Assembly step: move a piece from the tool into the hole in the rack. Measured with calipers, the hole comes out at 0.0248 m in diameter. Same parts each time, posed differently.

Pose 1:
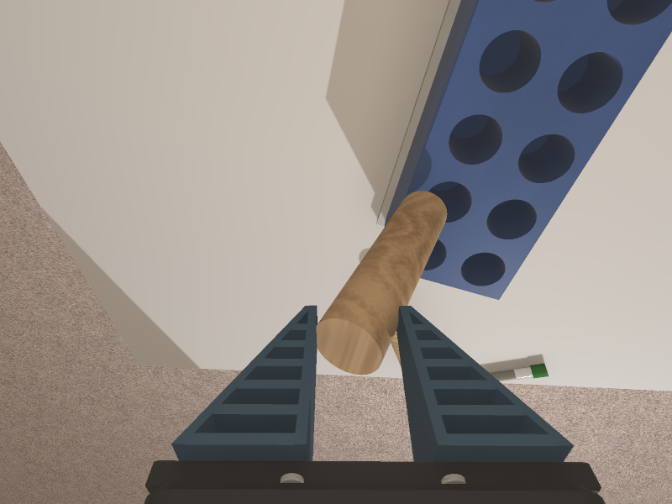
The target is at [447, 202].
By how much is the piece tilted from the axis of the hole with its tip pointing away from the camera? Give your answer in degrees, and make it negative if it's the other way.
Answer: 3.7

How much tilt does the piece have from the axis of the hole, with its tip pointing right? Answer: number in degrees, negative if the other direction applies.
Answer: 14.8

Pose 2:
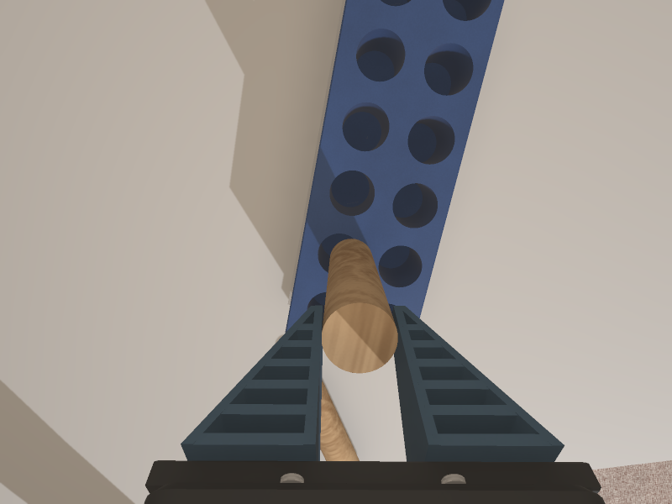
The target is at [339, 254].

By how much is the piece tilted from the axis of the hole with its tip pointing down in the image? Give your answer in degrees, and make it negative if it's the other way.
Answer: 0.0

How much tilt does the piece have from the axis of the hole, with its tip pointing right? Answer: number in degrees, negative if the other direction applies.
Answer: 0.0

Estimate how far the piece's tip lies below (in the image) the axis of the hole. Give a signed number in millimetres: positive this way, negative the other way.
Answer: 3

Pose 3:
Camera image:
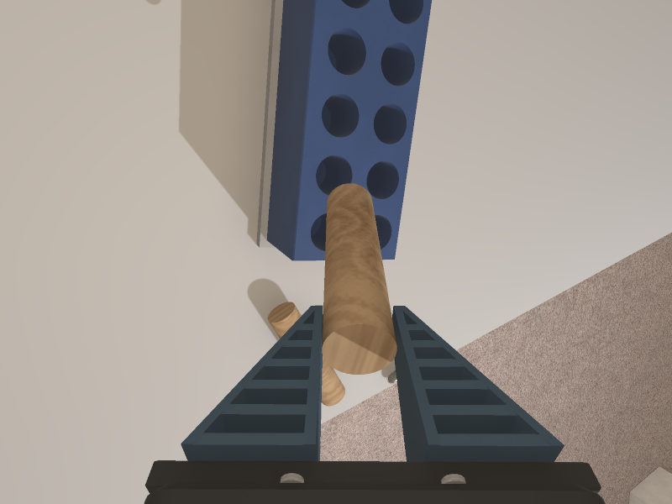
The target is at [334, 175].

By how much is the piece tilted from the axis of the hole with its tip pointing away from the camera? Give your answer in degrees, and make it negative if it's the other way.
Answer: 19.7

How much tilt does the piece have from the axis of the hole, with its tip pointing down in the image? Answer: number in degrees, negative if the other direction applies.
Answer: -24.9

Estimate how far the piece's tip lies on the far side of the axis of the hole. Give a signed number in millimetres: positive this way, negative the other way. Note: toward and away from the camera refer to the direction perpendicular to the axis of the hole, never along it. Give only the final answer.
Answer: -4

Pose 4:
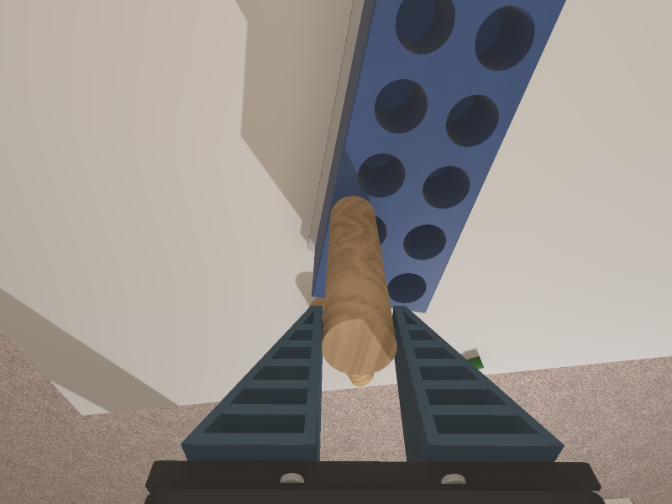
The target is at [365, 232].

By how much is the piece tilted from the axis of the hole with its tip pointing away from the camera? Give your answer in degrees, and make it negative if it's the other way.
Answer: 5.0

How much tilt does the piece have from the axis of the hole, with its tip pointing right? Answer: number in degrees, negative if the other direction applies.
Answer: 0.5

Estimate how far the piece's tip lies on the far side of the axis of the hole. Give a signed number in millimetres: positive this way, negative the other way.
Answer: -13

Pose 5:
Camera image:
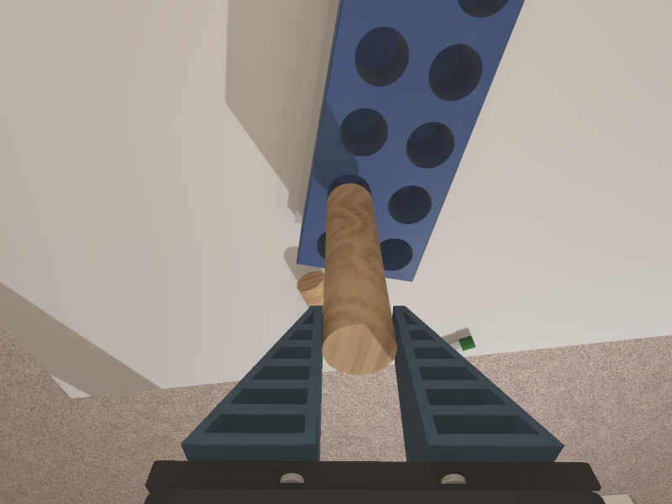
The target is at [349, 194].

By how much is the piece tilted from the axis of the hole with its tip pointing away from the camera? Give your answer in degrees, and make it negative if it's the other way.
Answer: 0.0

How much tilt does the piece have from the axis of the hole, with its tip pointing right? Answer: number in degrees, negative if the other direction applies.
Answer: 0.0

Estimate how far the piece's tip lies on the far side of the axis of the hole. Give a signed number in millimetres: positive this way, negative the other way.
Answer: 0

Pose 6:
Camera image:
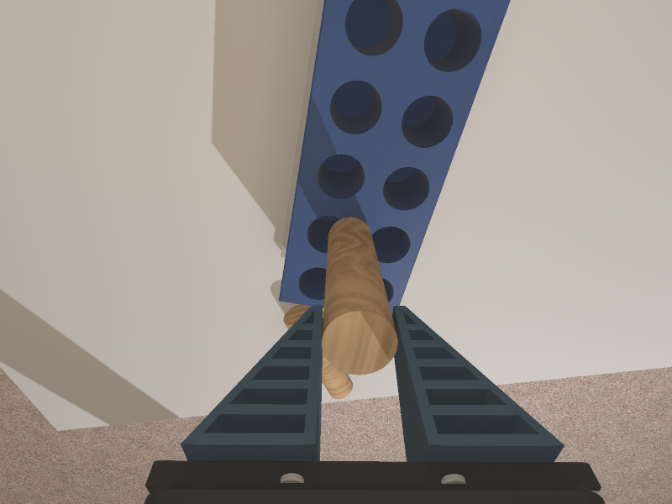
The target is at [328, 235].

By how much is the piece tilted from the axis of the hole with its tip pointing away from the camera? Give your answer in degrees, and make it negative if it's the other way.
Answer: 10.2

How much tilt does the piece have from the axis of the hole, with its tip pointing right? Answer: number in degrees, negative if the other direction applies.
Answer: 0.0

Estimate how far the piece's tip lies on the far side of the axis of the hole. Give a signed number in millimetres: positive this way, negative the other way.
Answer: 0

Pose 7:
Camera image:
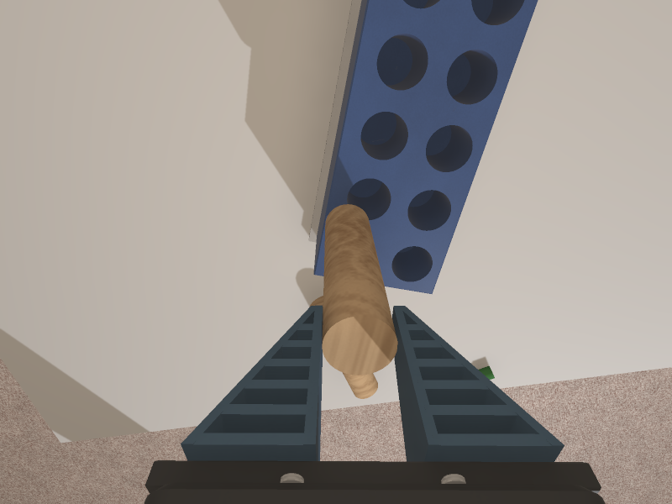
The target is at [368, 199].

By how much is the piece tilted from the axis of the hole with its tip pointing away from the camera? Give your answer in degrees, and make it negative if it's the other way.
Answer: -0.3

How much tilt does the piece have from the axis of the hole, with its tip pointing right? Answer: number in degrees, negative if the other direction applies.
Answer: -0.2

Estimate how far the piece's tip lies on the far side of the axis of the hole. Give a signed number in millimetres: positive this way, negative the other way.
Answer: 9

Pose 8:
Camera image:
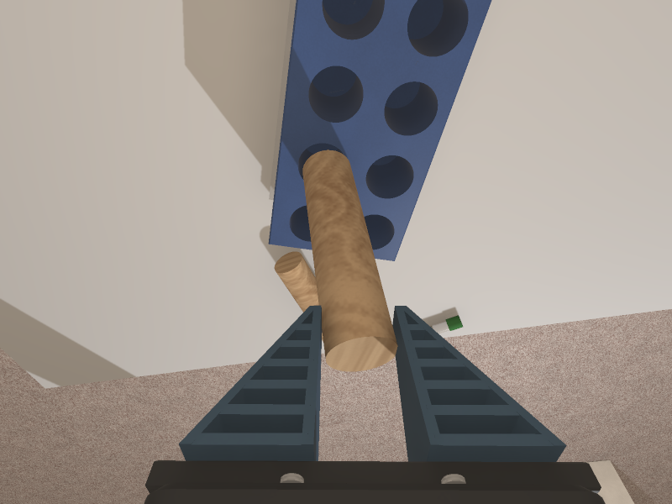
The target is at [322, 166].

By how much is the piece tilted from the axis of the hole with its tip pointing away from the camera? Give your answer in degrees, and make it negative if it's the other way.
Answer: -10.6

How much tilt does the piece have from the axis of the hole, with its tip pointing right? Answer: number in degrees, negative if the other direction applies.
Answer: -5.8

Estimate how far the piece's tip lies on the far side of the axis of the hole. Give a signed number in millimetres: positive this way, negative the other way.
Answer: 1
